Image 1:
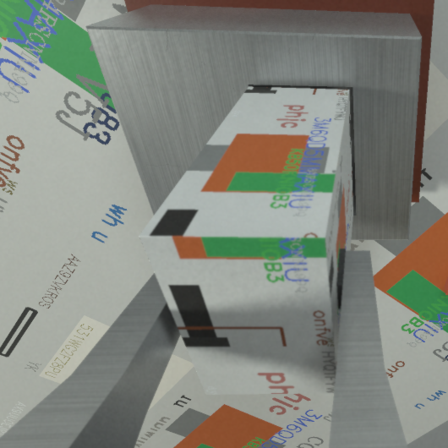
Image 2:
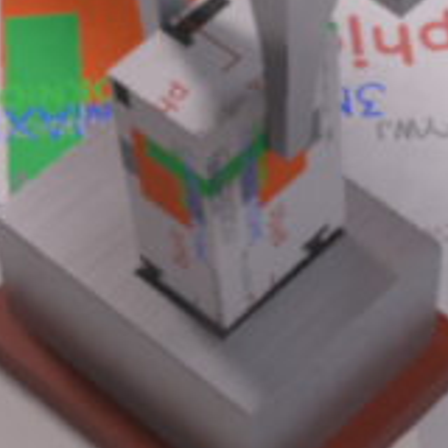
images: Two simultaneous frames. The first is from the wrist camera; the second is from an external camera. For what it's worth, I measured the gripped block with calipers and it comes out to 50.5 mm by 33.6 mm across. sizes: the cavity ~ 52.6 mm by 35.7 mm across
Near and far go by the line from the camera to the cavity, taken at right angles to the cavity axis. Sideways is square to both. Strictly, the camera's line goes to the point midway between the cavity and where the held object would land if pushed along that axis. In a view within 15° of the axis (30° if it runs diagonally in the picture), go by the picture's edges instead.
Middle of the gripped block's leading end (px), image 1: [306, 156]
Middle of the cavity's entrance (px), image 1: [307, 156]
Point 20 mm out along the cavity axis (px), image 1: [301, 181]
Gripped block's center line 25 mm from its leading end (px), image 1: [296, 191]
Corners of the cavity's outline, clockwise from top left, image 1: [248, 84], [352, 87], [356, 215], [269, 215]
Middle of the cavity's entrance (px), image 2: [240, 252]
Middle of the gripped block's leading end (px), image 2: [243, 242]
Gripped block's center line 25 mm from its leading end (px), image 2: [238, 189]
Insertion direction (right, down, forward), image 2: [-0.02, 0.57, 0.82]
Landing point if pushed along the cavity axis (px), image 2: [244, 249]
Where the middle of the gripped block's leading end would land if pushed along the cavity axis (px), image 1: [307, 153]

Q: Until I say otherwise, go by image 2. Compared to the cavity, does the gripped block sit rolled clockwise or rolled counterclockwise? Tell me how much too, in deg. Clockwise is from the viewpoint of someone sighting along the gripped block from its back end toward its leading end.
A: 0 deg

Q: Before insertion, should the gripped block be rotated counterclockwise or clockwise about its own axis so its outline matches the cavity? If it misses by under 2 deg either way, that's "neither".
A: neither

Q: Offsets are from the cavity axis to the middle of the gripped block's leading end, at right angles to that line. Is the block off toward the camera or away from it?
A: away

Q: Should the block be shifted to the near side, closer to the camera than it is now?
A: Yes

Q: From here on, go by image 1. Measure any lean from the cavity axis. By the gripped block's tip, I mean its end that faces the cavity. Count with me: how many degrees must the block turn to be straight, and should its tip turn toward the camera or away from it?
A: 2 degrees, away from the camera.

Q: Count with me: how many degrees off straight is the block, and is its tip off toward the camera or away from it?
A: 2 degrees, toward the camera.
